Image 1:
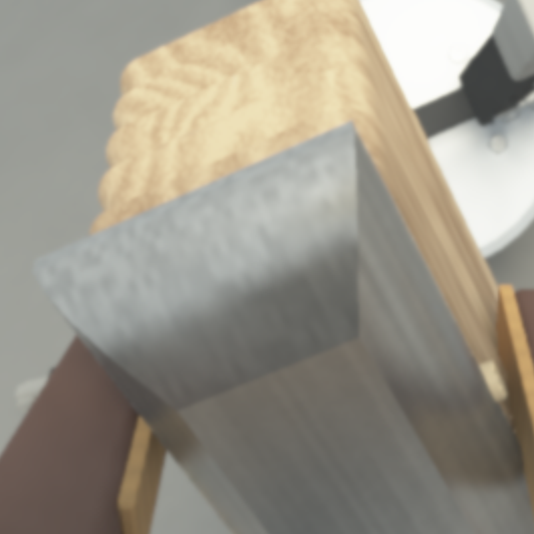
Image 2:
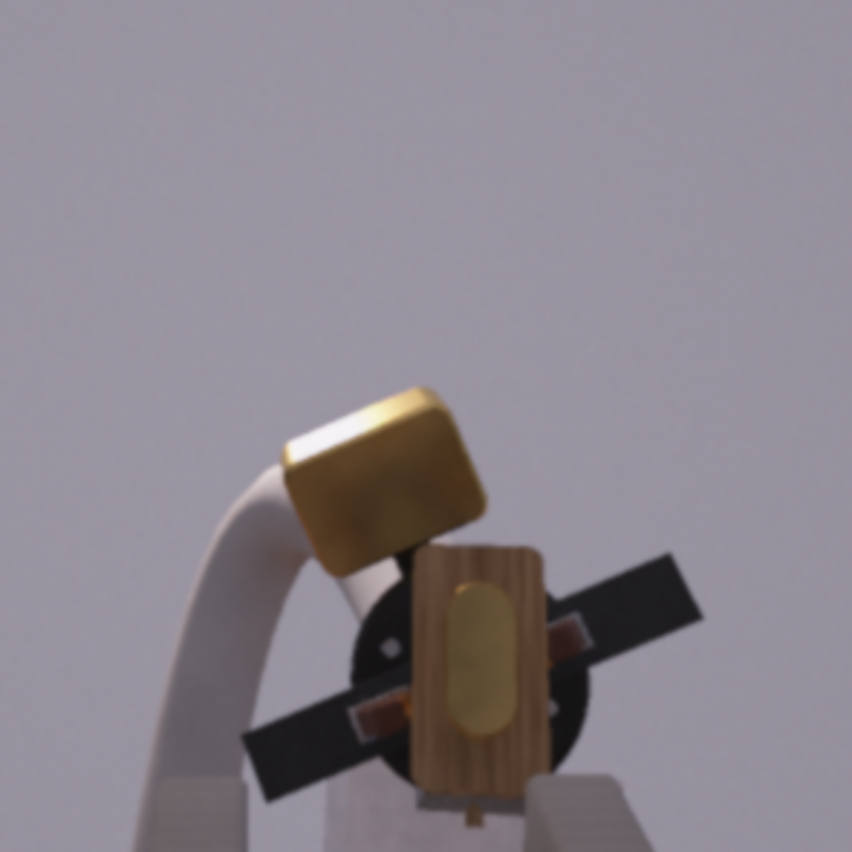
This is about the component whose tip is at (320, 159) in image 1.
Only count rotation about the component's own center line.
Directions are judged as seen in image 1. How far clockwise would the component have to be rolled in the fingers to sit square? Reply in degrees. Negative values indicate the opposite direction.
24.4
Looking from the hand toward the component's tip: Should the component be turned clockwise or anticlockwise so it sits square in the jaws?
clockwise
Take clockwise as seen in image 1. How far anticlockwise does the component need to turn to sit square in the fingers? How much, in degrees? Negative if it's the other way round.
-24.4
